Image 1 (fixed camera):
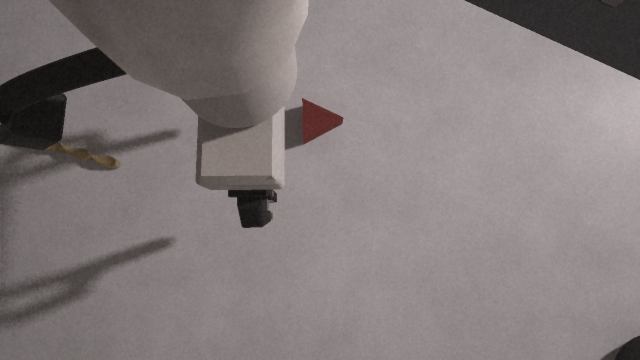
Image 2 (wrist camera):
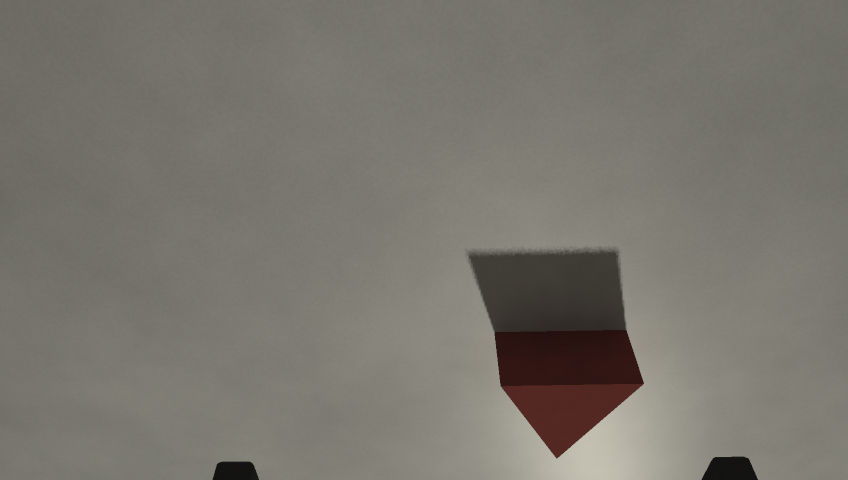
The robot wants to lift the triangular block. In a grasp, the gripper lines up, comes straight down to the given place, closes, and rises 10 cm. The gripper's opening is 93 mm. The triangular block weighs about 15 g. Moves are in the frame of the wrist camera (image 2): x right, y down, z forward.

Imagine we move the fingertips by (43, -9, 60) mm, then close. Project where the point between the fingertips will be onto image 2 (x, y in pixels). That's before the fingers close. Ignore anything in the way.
(602, 370)

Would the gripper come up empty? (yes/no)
no
